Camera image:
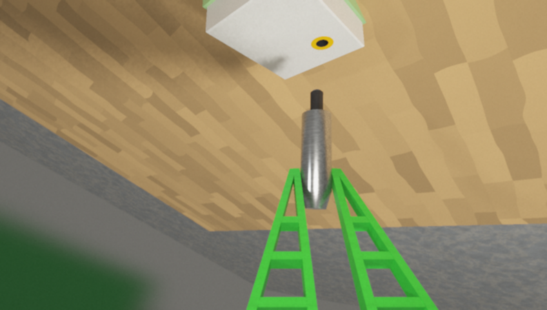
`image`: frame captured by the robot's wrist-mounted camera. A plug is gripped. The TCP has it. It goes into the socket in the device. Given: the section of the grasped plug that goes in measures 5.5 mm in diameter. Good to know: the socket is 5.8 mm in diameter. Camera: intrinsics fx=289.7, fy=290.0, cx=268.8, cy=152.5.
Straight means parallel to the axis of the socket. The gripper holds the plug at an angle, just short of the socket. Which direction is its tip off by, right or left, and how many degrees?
Right, 3 degrees
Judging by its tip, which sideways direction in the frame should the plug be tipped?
Left
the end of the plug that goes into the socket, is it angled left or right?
right
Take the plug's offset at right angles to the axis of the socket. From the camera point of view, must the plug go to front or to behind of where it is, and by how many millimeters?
To behind, 4 mm
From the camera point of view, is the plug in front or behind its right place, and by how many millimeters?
In front, 4 mm
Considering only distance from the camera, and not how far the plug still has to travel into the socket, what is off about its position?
It is too close to the camera
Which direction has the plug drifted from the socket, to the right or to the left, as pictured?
It has drifted to the left.
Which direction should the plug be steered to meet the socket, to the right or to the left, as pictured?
It should be steered to the right.
